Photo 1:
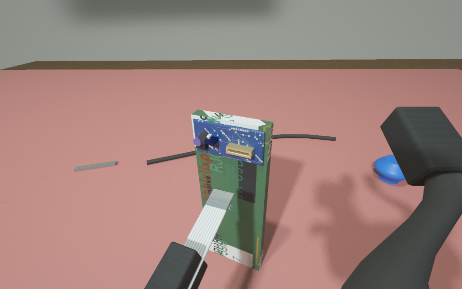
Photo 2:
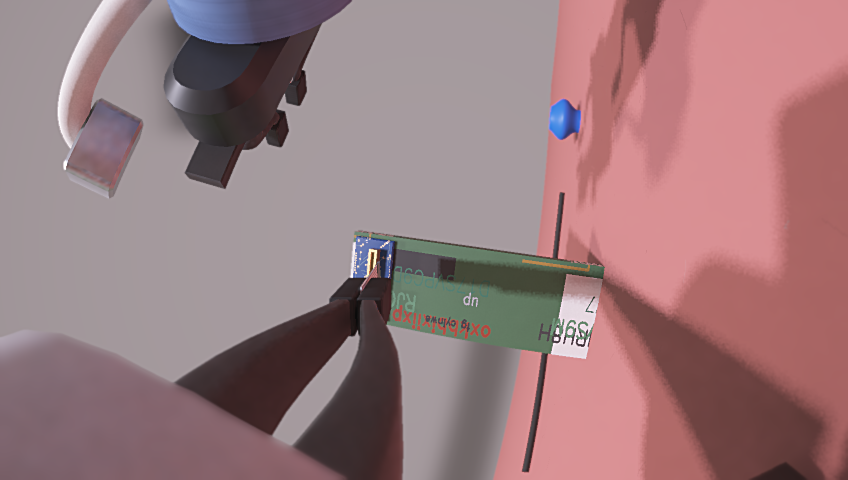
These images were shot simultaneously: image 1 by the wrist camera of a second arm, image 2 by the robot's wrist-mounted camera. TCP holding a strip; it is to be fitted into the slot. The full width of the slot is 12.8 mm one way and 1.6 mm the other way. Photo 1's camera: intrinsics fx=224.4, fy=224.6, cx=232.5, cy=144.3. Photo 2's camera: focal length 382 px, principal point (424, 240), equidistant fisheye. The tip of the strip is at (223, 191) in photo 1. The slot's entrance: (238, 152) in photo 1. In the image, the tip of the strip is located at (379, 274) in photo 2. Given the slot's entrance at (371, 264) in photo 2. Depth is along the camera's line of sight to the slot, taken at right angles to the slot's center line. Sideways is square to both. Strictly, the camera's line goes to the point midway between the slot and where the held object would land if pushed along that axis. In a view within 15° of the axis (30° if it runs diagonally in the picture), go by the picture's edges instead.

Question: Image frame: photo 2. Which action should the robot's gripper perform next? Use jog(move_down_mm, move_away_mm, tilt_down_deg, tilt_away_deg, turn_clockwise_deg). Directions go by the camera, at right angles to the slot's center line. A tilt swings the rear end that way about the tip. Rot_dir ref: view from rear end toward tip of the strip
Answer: jog(-6.0, 10.8, -7, 13, 6)
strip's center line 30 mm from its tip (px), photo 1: (196, 246)
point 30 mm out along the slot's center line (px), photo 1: (213, 185)
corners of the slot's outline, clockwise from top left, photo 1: (228, 149), (248, 153), (248, 156), (228, 151)
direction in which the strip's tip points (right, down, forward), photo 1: [0.38, -0.69, 0.62]
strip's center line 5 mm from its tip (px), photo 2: (377, 276)
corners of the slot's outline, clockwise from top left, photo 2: (371, 252), (374, 252), (371, 276), (369, 275)
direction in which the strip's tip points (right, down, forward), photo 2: [0.00, -0.11, 0.99]
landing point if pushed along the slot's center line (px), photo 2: (393, 267)
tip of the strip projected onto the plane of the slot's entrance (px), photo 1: (238, 170)
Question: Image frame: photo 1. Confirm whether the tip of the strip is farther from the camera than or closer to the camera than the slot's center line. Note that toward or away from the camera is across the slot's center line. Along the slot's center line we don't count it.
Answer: farther
